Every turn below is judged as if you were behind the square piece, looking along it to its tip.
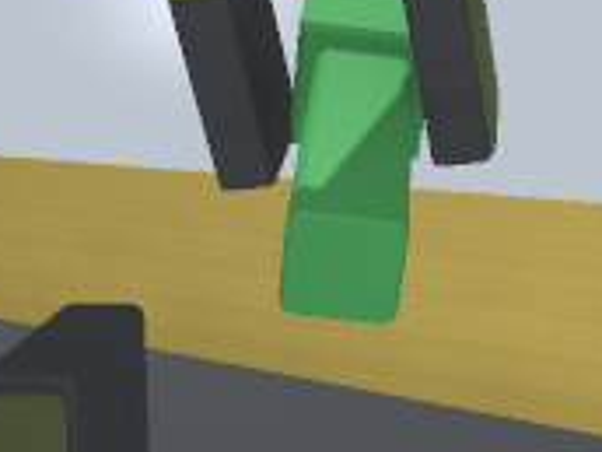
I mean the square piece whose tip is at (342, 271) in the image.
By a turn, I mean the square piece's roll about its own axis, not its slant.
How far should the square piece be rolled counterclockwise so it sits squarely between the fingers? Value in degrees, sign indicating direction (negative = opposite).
-18

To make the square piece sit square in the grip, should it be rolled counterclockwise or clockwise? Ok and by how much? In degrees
clockwise, 18°
